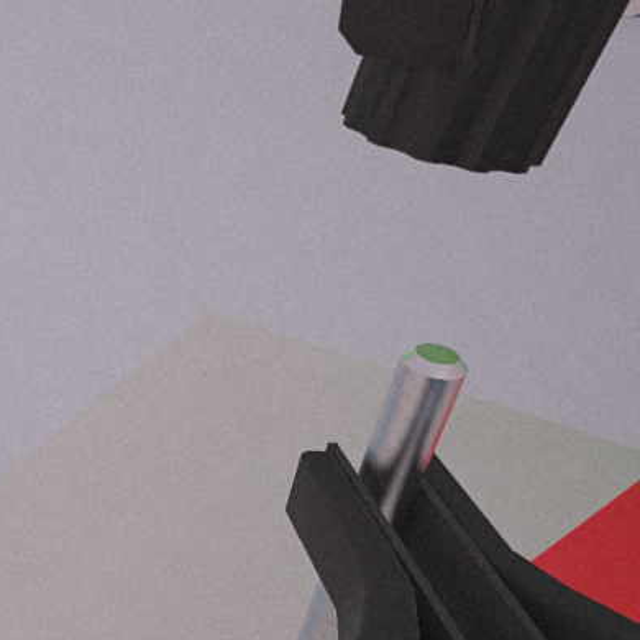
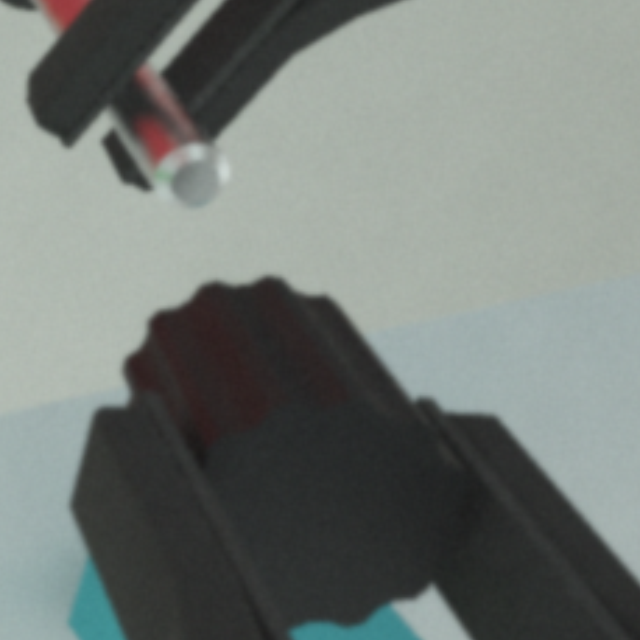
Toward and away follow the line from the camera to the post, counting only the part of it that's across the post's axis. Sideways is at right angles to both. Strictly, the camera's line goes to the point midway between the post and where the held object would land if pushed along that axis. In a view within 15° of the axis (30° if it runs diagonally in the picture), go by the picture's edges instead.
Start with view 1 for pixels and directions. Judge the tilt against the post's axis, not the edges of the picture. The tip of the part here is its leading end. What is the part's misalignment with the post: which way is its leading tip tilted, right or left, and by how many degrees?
Left, 6 degrees

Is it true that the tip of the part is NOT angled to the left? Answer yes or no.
no

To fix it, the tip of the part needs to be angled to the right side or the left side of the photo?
It needs to be angled to the right side.

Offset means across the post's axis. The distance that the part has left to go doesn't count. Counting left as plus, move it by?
-6.4 mm

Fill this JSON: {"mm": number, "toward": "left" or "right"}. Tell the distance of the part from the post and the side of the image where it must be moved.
{"mm": 6.4, "toward": "right"}

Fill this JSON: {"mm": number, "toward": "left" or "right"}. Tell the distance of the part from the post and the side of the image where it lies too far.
{"mm": 6.4, "toward": "left"}

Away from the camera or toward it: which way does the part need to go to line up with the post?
toward

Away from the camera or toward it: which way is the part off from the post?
away
